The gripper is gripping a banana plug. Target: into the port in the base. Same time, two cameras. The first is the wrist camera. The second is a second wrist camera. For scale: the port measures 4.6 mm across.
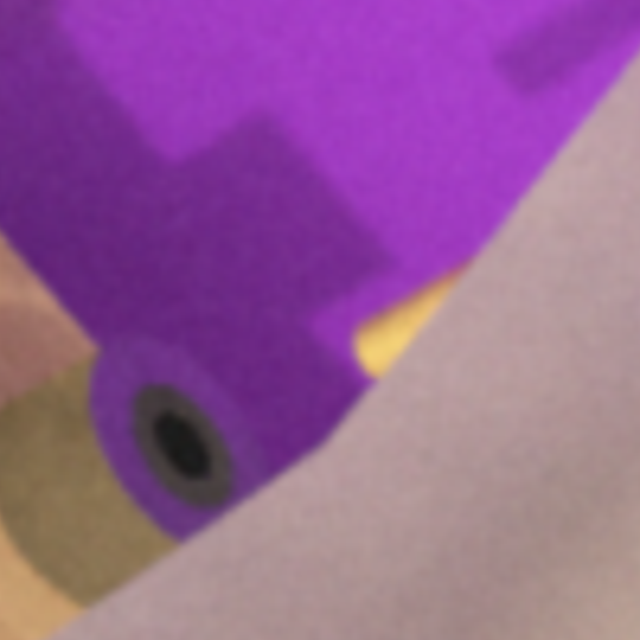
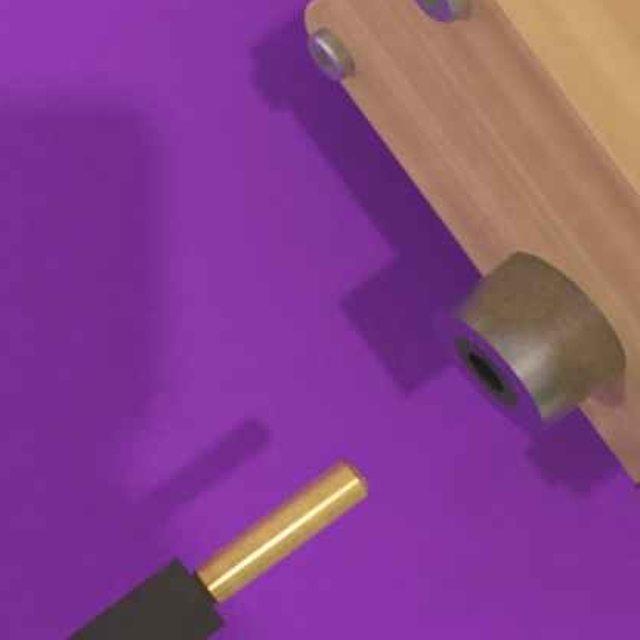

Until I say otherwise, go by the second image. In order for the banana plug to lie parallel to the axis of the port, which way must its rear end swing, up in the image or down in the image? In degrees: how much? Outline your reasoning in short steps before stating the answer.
Tip at [358, 474]
20 mm back along its center line: [184, 603]
If it were straight, that would be at [184, 603]
The difference has a component of 0.0 px down in the image
At about 11.38 px/mm, that's 0.0 / 11.38 = 0.0 mm
Its rear end leans asin(0.0 / 20) = 0° that way
Answer: 0°
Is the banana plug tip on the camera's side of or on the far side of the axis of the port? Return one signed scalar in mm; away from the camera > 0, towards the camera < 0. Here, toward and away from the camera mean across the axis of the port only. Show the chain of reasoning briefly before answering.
The second image: tip at [358, 474], port at [485, 371]
The first image: tip at [372, 357], port at [182, 446]
Let g be the gap along the axis, d the offset away from the second image's camera, and s the offset downward in the second image
s ≈ 0.7 mm
In the second image it looks 14.6 mm out along the axis: 0.96 g + 0.26 d = 14.6
In the first image it looks 0.8 mm across the axis (down is positive): -0.58 d - 0.82 s = 0.8
Solving: g = 15.8 mm, d = -2.4 mm
Answer: -2.4
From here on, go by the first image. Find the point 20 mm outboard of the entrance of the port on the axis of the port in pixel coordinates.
[438, 301]
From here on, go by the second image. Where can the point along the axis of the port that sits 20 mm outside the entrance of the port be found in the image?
[315, 497]
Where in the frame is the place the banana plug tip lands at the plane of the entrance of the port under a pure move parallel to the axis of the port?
[496, 373]
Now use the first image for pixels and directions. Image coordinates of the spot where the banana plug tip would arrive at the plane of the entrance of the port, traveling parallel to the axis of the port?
[170, 469]
